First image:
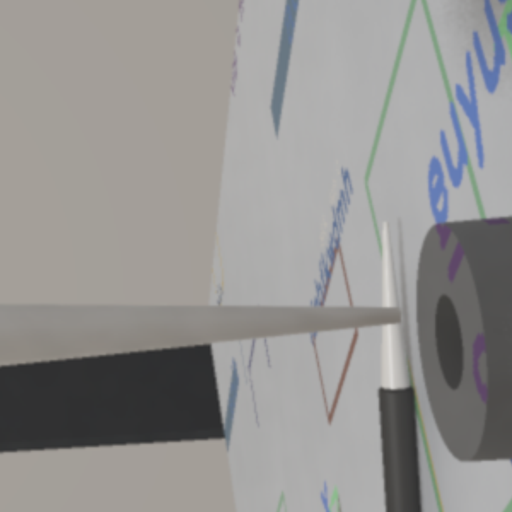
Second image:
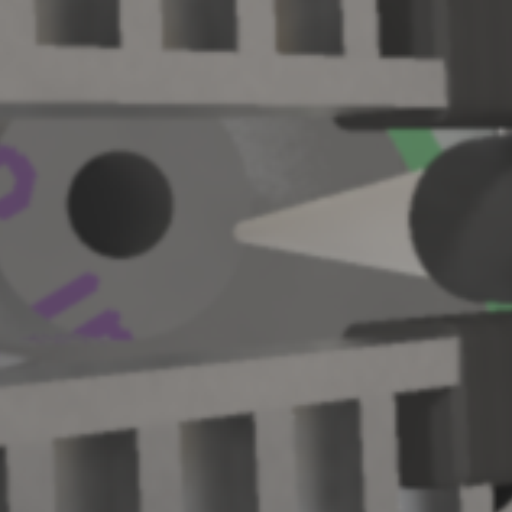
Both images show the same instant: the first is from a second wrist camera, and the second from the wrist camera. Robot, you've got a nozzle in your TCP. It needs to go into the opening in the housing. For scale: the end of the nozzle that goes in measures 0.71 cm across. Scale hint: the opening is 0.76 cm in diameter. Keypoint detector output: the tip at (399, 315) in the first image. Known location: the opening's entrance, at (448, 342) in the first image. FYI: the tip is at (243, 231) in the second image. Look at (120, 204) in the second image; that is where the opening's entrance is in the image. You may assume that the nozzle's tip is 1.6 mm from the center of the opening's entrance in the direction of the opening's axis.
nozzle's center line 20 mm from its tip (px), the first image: (155, 327)
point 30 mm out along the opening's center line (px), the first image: (61, 371)
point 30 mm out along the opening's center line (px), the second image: (251, 175)
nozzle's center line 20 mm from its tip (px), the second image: (333, 227)
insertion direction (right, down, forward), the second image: [-0.43, 0.08, 0.90]
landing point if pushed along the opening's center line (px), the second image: (236, 233)
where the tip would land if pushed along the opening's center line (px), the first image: (418, 313)
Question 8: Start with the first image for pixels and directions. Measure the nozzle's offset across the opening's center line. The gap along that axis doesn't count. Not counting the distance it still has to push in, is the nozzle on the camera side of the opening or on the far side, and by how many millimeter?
On the far side, 8 mm.
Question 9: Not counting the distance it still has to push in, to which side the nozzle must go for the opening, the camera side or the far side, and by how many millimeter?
To the camera side, 8 mm.
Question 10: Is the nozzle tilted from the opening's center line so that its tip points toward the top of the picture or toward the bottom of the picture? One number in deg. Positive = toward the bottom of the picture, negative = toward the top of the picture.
2
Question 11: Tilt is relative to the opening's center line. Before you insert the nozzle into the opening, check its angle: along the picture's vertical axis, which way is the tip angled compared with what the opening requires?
Down
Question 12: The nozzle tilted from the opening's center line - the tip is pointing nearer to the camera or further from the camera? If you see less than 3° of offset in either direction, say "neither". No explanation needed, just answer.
neither
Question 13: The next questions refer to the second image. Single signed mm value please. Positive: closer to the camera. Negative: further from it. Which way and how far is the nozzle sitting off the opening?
-8
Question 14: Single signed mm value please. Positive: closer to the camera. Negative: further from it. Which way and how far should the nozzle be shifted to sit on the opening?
8
